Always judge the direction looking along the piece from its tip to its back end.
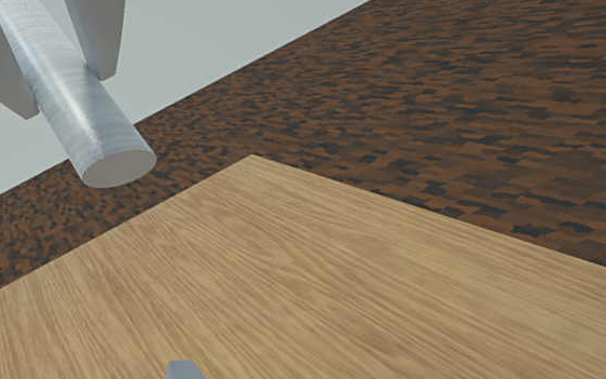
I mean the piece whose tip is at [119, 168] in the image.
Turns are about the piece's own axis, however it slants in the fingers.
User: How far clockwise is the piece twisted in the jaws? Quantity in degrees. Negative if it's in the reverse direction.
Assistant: 18
